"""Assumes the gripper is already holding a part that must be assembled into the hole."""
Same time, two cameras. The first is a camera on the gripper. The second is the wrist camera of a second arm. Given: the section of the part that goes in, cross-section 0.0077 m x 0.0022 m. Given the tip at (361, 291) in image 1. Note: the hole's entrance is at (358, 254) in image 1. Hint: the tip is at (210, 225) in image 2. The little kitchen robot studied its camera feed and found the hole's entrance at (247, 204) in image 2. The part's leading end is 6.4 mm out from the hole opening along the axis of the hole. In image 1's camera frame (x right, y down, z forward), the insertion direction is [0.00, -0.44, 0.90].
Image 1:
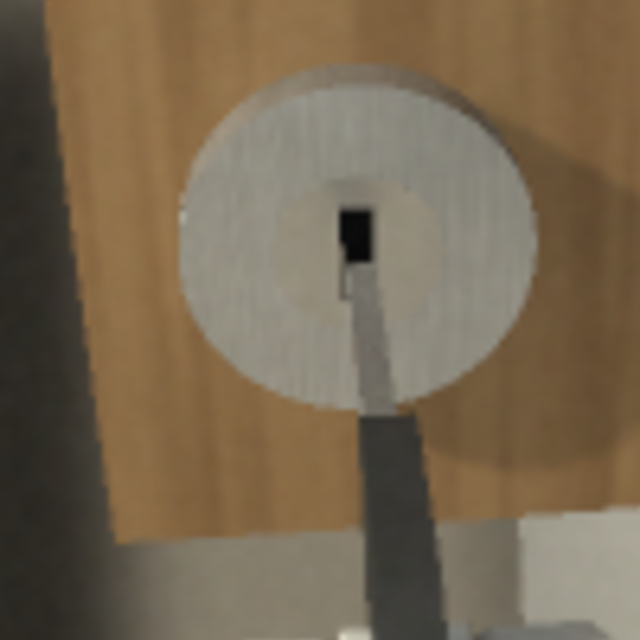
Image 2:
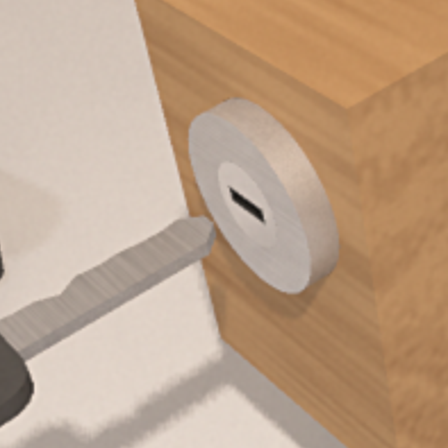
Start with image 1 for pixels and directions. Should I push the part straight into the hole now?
Yes. It's lined up and straight, so push it straight in.
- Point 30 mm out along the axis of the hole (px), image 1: (384, 460)
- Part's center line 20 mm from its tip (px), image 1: (377, 430)
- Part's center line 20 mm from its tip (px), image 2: (87, 296)
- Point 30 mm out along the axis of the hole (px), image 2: (64, 310)
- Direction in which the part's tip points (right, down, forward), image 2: [0.79, -0.47, 0.40]
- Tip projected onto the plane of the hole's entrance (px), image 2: (247, 204)
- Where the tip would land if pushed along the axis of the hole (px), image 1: (356, 254)
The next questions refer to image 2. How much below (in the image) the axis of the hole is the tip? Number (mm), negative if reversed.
-0.1
